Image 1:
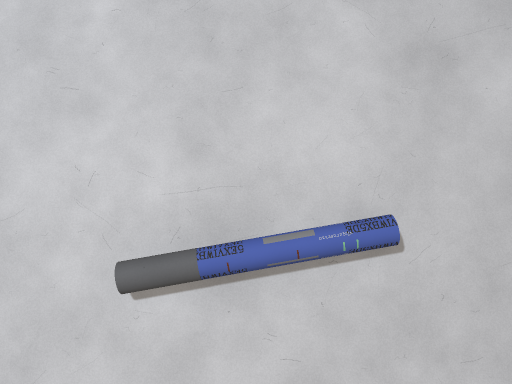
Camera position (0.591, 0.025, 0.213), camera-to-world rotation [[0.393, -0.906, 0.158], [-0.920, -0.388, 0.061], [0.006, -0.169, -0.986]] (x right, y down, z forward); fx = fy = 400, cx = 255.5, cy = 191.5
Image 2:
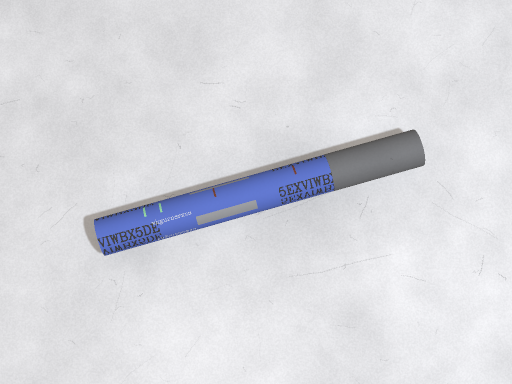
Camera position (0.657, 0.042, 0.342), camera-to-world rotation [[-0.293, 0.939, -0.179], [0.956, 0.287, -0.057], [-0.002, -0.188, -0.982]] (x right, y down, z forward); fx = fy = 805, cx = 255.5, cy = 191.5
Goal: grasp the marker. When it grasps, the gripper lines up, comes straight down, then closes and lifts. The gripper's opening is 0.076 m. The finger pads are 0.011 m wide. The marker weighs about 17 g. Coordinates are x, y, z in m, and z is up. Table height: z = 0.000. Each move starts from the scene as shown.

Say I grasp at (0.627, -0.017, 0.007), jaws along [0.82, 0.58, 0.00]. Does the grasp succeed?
Yes.

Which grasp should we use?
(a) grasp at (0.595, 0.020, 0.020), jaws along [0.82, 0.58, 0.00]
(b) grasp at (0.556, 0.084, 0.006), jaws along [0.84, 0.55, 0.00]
(b)

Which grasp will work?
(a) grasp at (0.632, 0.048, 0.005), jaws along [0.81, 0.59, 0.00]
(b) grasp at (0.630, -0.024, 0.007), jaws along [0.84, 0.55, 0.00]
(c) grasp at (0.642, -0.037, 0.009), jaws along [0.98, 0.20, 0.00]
(b)

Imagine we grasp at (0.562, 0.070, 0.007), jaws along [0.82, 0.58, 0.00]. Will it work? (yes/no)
yes

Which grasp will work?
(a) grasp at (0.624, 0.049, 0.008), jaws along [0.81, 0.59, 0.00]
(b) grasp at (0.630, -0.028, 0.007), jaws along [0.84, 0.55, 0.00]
(b)

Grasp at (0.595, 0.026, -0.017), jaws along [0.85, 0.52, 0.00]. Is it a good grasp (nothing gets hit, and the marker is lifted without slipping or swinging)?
No.

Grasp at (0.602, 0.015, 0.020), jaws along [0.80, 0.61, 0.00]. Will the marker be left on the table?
Yes.

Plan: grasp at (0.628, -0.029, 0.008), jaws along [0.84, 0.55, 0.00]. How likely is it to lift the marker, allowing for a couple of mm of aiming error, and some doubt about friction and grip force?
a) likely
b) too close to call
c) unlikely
b
